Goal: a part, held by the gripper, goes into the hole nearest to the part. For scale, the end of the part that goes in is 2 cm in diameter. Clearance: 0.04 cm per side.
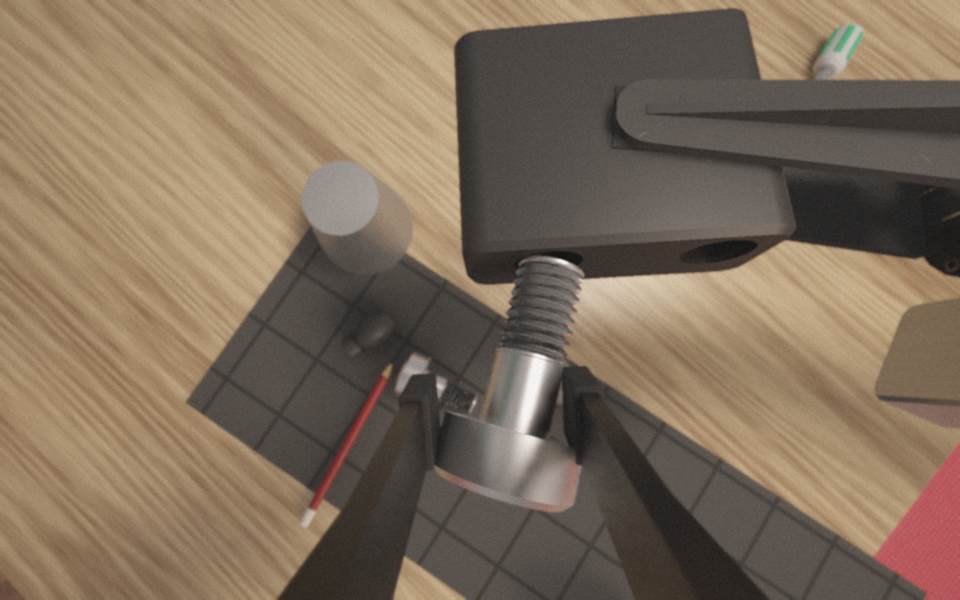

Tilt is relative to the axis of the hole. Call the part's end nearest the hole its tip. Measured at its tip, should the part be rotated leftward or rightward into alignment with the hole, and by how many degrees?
Leftward, 17.2°
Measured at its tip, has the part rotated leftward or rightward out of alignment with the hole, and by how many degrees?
Rightward, 17.2°
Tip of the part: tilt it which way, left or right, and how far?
17.2° to the left
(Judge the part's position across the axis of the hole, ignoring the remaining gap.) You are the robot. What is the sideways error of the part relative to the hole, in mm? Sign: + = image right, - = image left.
+1 mm
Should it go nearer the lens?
No
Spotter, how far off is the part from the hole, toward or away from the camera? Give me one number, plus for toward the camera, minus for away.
+4 mm
